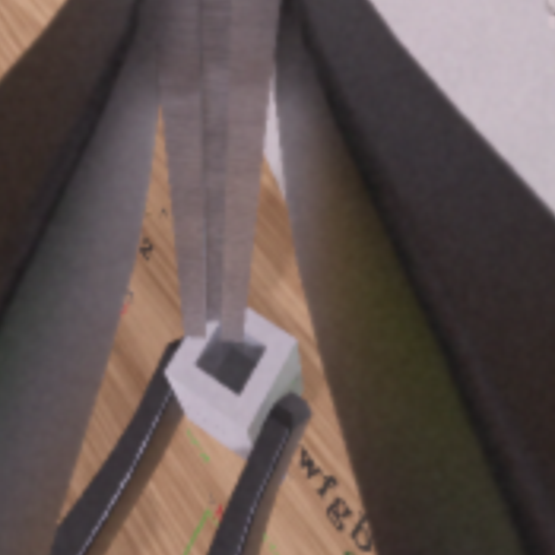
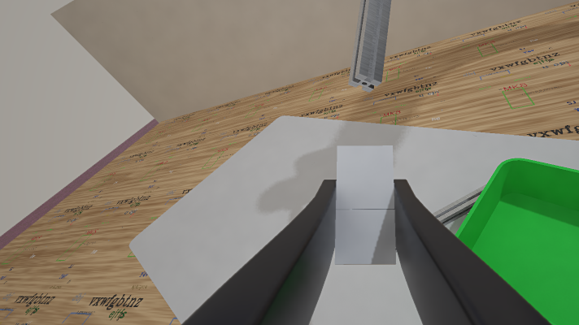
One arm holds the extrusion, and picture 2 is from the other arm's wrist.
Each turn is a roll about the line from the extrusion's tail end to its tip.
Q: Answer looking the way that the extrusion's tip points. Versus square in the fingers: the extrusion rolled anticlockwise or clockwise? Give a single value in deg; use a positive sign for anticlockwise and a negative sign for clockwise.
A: -4.0
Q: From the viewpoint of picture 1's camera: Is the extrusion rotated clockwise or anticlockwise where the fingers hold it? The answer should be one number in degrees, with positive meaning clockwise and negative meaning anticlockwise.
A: 4.0
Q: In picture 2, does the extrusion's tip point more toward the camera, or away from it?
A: toward
